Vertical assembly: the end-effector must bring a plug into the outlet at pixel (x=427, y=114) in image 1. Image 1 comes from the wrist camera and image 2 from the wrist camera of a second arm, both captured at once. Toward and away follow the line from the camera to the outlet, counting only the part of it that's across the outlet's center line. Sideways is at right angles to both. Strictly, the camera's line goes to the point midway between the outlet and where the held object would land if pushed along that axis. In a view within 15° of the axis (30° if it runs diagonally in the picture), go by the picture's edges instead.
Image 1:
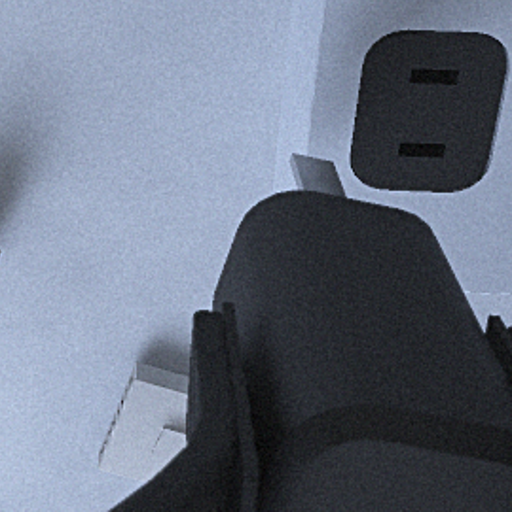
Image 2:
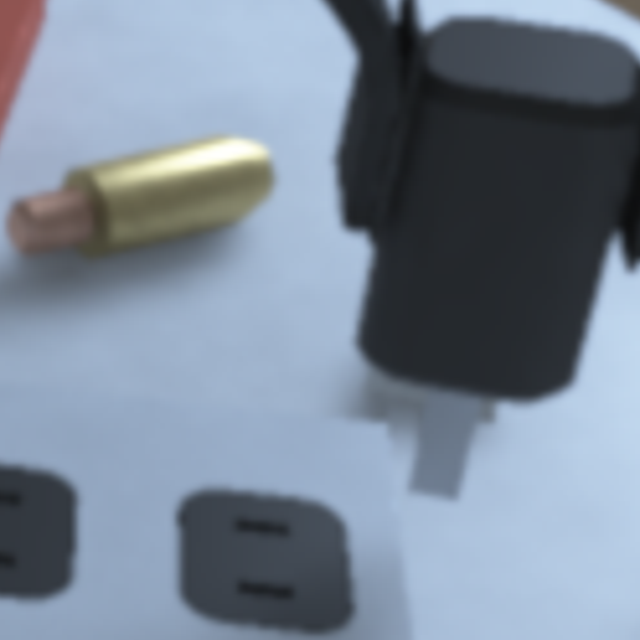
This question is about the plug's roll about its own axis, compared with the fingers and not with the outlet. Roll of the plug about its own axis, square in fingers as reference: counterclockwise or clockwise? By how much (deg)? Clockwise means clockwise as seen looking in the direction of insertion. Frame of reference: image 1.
12° clockwise

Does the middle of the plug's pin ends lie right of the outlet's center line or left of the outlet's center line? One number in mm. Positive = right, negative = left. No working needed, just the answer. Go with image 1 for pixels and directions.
-23.0

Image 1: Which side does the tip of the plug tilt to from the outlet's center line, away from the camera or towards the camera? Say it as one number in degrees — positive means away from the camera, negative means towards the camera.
-4

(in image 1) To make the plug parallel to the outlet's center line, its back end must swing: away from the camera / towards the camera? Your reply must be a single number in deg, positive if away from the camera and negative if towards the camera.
-4

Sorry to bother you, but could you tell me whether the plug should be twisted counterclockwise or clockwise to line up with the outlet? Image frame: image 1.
Counterclockwise

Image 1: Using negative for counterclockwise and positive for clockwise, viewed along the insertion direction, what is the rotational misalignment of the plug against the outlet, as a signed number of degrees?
+12°

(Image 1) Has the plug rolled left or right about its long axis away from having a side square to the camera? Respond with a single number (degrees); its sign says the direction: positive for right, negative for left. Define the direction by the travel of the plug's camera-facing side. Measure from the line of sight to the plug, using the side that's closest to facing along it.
32
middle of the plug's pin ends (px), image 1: (297, 194)
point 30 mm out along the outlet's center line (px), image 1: (495, 214)
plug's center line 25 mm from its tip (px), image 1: (330, 307)
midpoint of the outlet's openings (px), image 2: (263, 558)
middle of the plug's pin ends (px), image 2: (437, 469)
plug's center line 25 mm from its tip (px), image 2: (476, 299)
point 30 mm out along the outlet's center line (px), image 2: (307, 367)
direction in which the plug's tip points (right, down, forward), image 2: [-0.02, 0.82, 0.57]
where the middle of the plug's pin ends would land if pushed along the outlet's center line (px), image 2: (420, 529)
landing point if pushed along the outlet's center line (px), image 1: (287, 163)

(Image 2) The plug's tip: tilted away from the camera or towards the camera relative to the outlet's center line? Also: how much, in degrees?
4° towards

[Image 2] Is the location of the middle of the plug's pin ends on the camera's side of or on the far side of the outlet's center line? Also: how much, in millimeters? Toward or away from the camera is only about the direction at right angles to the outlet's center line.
14.0 mm to the far side

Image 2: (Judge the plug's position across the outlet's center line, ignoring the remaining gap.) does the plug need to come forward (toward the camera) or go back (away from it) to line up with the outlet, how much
forward, 14.0 mm
